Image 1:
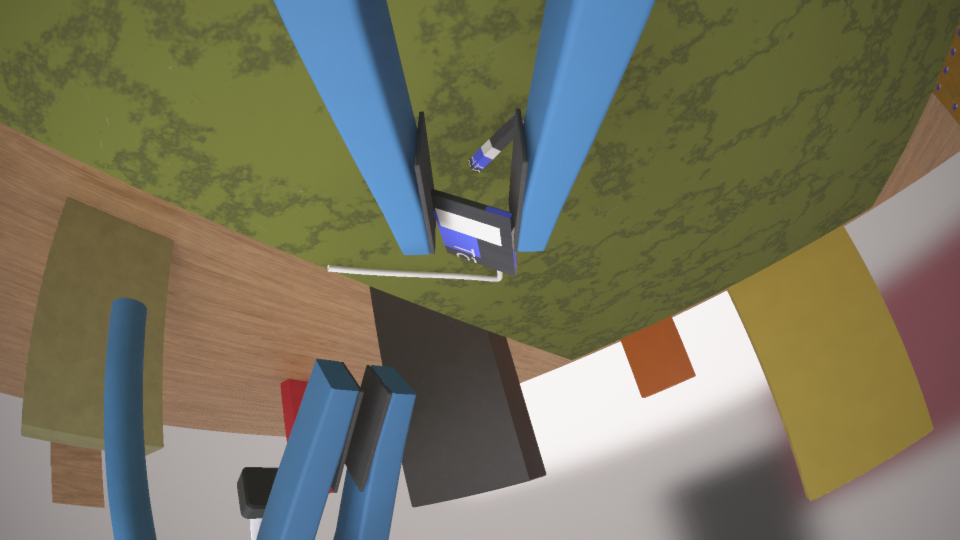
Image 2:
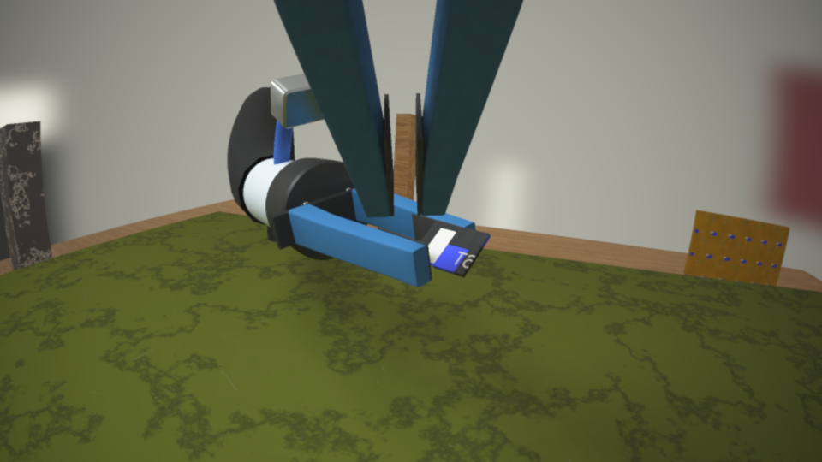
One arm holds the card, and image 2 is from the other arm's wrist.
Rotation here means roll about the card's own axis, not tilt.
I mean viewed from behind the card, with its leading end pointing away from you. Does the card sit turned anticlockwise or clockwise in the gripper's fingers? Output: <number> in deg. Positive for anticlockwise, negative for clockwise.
-26.6
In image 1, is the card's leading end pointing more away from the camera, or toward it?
Away
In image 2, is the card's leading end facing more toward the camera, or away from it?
Toward
